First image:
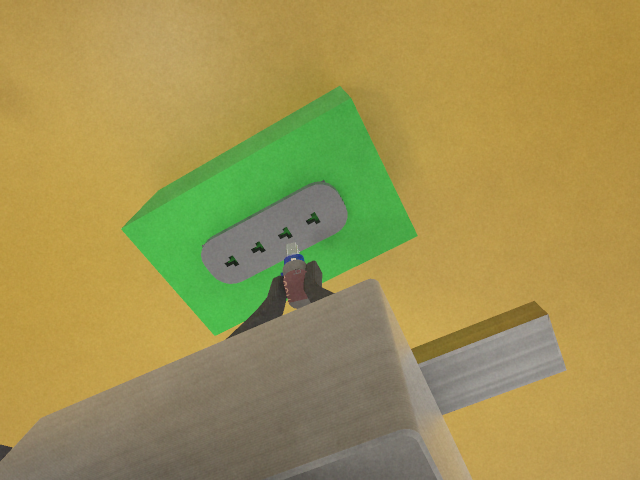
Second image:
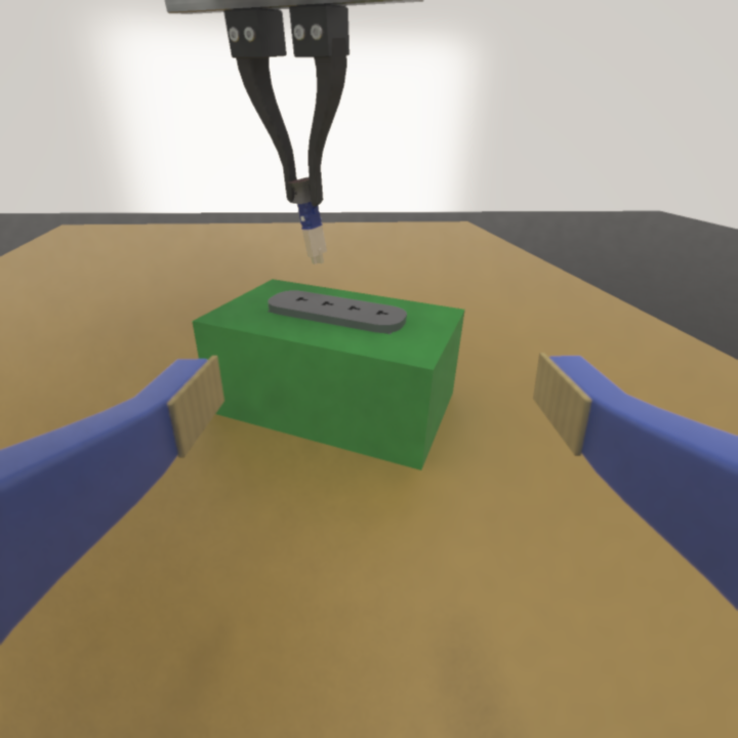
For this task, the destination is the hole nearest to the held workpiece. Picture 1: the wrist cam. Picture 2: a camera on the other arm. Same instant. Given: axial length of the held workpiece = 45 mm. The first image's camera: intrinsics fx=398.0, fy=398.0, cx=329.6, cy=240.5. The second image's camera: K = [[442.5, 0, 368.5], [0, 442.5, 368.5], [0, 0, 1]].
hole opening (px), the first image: (284, 234)
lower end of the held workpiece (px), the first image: (292, 251)
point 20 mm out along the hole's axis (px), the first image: (283, 251)
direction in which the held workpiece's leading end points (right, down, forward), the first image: [-0.14, -0.30, 0.94]
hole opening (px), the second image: (328, 303)
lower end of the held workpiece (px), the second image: (319, 262)
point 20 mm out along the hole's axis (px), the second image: (327, 270)
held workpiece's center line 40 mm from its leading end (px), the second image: (304, 189)
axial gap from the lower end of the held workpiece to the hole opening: 24 mm
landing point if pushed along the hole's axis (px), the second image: (320, 302)
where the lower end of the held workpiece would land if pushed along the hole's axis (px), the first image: (293, 230)

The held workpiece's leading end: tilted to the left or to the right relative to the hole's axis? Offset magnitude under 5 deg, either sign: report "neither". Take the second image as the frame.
right

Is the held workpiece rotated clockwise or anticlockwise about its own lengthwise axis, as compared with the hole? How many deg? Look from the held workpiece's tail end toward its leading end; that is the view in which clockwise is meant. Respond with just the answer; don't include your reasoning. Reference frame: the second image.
clockwise, 19 deg

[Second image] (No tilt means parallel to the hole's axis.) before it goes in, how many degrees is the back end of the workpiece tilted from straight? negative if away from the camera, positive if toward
+2°

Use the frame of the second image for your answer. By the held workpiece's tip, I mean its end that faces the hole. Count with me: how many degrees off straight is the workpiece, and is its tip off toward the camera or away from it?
2 degrees, away from the camera.

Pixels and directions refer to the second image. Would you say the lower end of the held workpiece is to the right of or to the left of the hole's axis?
left

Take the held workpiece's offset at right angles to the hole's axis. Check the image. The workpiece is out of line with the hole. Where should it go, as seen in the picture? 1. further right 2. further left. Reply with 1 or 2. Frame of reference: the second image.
1

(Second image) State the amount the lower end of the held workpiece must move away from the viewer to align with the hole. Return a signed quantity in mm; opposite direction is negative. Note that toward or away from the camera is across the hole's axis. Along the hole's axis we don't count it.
-3

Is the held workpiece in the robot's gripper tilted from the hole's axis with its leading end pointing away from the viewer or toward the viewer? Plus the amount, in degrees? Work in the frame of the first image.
away, 9 deg

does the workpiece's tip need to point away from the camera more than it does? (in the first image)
no

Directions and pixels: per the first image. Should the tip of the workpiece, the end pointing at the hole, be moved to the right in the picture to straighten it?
Yes

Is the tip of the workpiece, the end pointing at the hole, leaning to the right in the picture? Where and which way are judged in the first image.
No
